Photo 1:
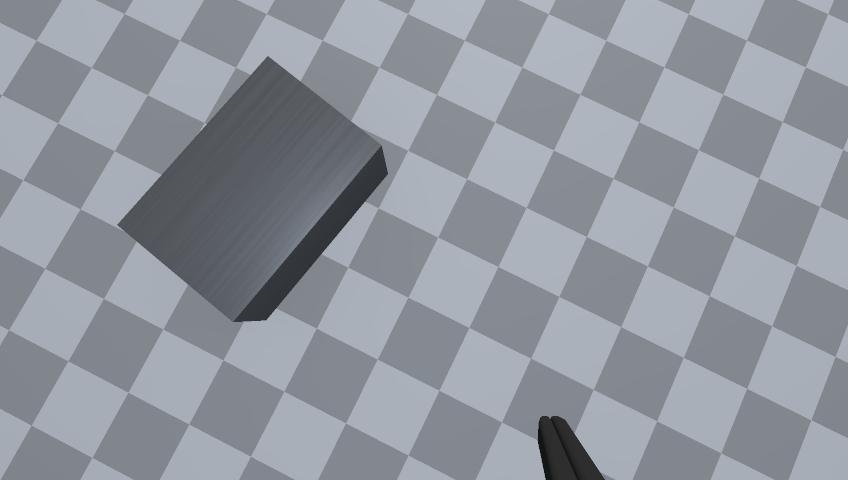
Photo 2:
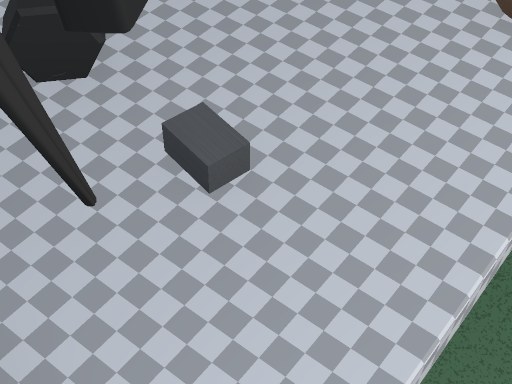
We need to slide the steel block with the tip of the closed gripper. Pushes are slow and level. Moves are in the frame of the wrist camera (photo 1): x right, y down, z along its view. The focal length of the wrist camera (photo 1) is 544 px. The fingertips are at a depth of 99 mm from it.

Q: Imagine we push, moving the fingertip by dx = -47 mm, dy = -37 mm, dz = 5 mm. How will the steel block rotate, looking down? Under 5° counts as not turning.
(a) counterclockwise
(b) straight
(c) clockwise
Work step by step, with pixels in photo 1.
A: The push goes from (549, 426) to (294, 221).
In photo 1, it goes mostly left.
The center of mass is at (266, 196). Projected to the push's height, it's at (261, 192).
The push's line passes through the center of mass.
Pushing left, through the center of mass, slides it with almost no turn.
Answer: b
